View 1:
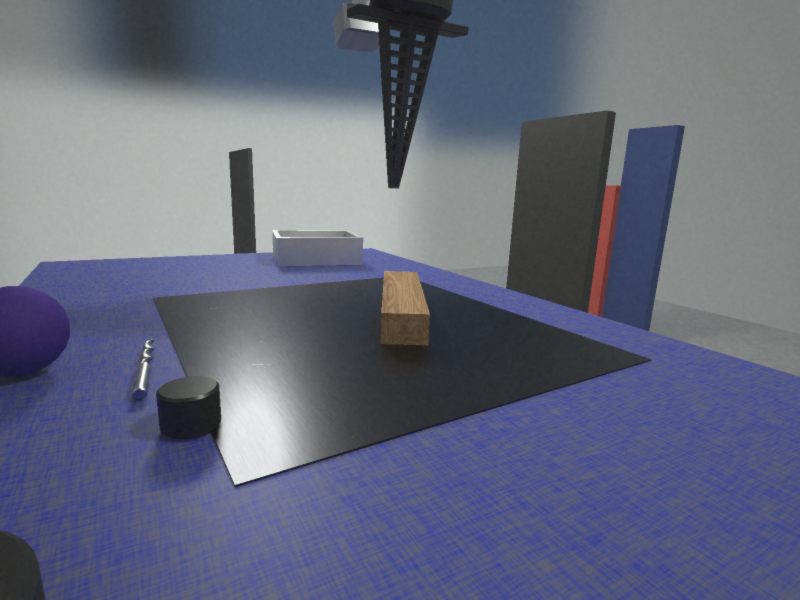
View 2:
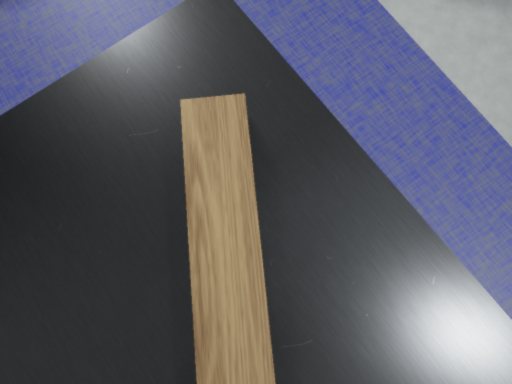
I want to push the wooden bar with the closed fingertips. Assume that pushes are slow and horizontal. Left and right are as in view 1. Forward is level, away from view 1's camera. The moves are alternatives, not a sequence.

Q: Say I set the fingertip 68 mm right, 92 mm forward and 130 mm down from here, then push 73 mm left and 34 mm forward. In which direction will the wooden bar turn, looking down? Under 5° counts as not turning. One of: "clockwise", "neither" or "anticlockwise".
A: anticlockwise

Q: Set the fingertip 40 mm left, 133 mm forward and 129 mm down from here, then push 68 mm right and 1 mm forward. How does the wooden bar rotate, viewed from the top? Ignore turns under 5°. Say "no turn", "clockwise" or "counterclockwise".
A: clockwise

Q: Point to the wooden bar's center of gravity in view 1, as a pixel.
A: (402, 301)
